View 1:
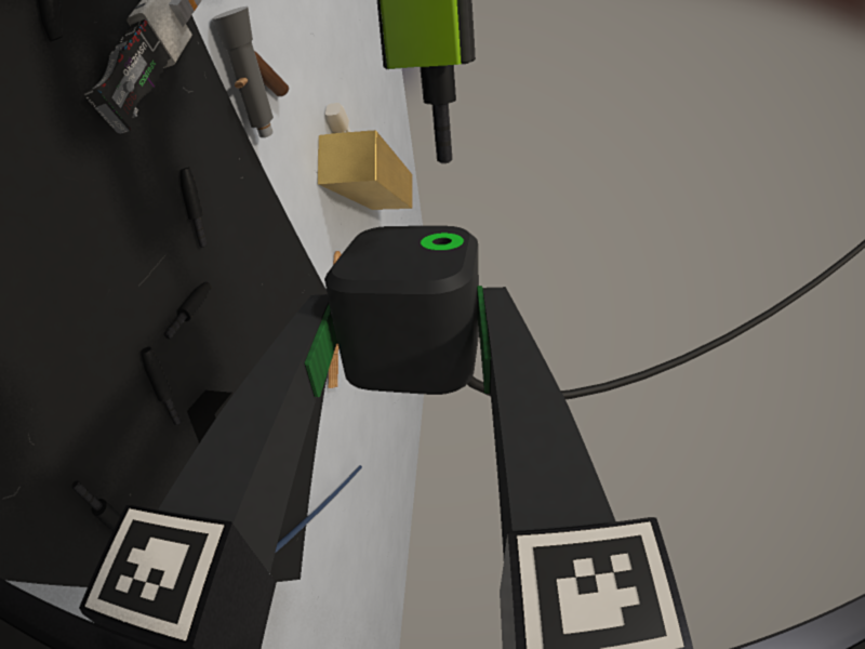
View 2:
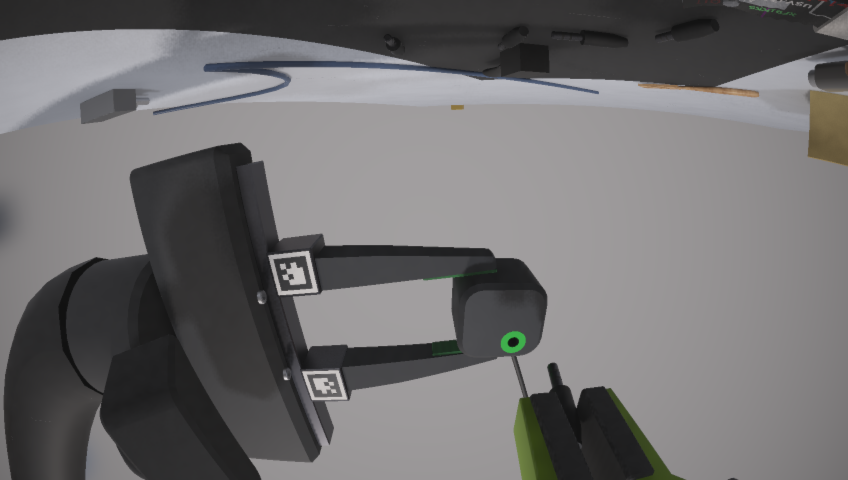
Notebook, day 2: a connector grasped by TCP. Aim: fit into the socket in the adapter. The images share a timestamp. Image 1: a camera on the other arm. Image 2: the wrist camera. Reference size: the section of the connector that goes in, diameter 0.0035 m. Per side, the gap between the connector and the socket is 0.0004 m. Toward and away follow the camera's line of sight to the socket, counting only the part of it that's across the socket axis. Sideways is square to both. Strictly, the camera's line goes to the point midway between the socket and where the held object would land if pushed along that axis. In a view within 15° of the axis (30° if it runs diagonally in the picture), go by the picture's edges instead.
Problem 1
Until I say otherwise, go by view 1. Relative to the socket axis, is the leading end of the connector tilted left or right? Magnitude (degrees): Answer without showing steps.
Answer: right, 1.3°
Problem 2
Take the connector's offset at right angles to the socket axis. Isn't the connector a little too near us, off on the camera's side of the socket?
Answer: No
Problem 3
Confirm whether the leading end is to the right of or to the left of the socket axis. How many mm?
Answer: right, 1.5 mm
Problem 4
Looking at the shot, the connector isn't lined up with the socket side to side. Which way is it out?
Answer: Right
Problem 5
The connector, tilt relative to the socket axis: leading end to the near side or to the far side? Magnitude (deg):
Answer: far side, 8.3°
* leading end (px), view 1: (444, 161)
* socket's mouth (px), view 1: (442, 241)
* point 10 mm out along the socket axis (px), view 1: (439, 196)
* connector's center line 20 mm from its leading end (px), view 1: (437, 73)
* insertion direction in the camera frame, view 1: [0.06, 0.83, 0.55]
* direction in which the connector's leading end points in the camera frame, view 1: [0.08, 0.75, 0.66]
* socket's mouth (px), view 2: (513, 342)
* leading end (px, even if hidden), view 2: (552, 365)
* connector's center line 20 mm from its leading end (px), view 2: (563, 407)
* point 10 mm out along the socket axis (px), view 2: (520, 358)
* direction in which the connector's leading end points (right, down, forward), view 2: [0.13, -0.30, 0.95]
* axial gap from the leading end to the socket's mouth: 15.1 mm
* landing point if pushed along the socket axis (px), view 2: (539, 341)
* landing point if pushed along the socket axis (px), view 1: (448, 225)
